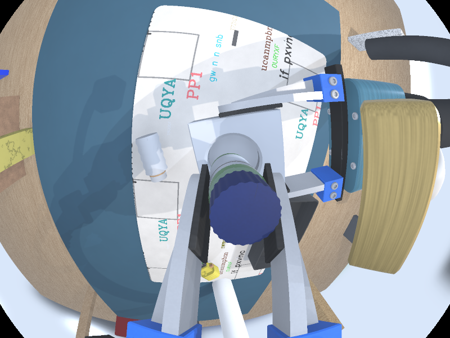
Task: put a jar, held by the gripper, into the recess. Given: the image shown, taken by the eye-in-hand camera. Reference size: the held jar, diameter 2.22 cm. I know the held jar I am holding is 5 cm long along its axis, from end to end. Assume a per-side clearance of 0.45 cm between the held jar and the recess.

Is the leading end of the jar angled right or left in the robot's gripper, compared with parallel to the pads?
Left
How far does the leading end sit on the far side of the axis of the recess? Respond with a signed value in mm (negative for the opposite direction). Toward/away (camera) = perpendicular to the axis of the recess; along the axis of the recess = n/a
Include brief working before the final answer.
Leading end at [229, 172], recess at [233, 161]
Gap along the axis ≈ 5.0 mm
Pushed straight in, it lands at [230, 168]
Its miss has a component of 6.9 px farther from the camera
Scale that way ≈ 1.58 px/mm
Offset = 6.9 / 1.58 = 4.4 mm
Final answer: 4.4
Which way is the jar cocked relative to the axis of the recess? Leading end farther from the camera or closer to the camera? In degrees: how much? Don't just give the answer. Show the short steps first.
Leading end at [229, 172]
30 mm back along its center line: [237, 191]
If it were straight, that would be at [227, 202]
The difference has a component of 10.4 px closer to the camera
At about 2.12 px/mm, that's 10.4 / 2.12 = 4.9 mm
Its rear end leans asin(4.9 / 30) = 9° that way, so its leading end points farther from the camera
Final answer: 9° farther
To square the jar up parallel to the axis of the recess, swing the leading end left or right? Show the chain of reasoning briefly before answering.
Leading end at [229, 172]
30 mm back along its center line: [237, 191]
If it were straight, that would be at [227, 202]
The difference has a component of 9.0 px right
At about 2.52 px/mm, that's 9.0 / 2.52 = 3.6 mm
Its rear end leans asin(3.6 / 30) = 7° that way, so its leading end points left
Final answer: Right
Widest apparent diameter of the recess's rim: 53 px
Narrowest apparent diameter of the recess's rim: 49 px
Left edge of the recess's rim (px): [207, 160]
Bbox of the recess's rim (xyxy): [207, 135, 259, 185]
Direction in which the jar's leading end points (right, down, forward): [-0.07, -0.24, 0.97]
